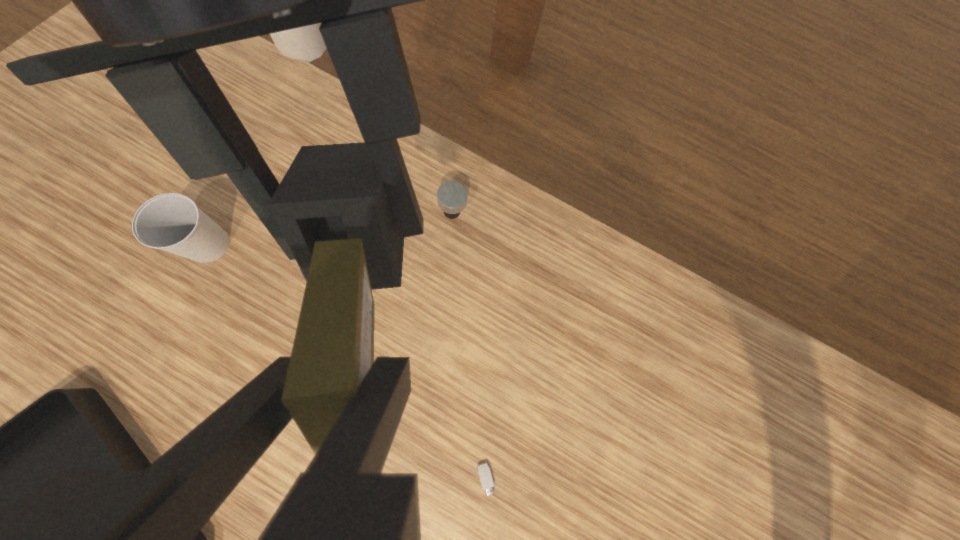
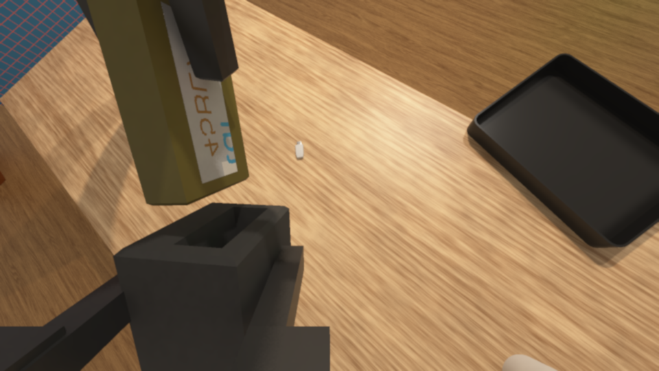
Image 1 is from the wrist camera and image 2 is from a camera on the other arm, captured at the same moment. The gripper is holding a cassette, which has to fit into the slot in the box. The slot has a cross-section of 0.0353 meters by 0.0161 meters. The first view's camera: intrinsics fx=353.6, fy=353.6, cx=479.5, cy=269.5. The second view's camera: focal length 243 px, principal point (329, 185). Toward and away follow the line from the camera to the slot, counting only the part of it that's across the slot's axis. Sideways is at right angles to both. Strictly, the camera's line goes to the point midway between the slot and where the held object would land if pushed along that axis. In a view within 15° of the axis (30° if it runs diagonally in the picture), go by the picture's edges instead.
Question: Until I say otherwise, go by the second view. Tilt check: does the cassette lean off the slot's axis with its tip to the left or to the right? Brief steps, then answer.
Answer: Tip at (206, 190)
50 mm back along its center line: (172, 38)
If it were straight, that would be at (186, 37)
The difference has a component of 15.3 px to the left
At about 3.71 px/mm, that's 15.3 / 3.71 = 4.1 mm
Its back end leans asin(4.1 / 50) = 5° that way, so its tip points to the right
Final answer: right
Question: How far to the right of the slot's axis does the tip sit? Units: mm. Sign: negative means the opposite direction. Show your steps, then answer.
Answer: Tip at (206, 190), slot at (228, 223)
Gap along the axis ≈ 11.9 mm
Pushed straight in, it lands at (210, 221)
Its miss has a component of 17.7 px to the left
Scale that way ≈ 2.95 px/mm
Offset = 17.7 / 2.95 = 6.0 mm
Final answer: -6.0
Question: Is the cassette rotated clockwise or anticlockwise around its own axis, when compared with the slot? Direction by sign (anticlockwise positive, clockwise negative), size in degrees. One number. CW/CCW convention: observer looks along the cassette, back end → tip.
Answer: -5
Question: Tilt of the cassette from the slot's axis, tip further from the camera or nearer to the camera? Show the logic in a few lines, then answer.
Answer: Tip at (206, 190)
50 mm back along its center line: (172, 38)
If it were straight, that would be at (186, 37)
The difference has a component of 2.3 px further from the camera
At about 1.03 px/mm, that's 2.3 / 1.03 = 2.2 mm
Its back end leans asin(2.2 / 50) = 3° that way, so its tip points nearer to the camera
Final answer: nearer
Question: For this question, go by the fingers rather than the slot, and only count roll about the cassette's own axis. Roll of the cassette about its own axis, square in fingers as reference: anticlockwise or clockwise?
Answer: clockwise
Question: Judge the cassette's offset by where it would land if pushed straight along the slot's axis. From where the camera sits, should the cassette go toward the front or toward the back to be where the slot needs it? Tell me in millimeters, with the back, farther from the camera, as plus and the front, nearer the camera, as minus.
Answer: -4.8 mm
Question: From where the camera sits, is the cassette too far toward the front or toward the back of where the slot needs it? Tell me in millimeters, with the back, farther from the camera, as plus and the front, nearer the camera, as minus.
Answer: +4.8 mm
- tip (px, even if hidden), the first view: (347, 274)
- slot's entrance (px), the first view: (332, 254)
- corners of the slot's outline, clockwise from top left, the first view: (295, 219), (340, 215), (363, 283), (325, 286)
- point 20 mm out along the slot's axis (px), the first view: (322, 290)
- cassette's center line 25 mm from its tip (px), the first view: (343, 325)
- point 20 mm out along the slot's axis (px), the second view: (222, 170)
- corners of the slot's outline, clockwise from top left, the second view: (173, 244), (233, 206), (268, 208), (222, 248)
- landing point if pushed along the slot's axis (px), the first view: (352, 253)
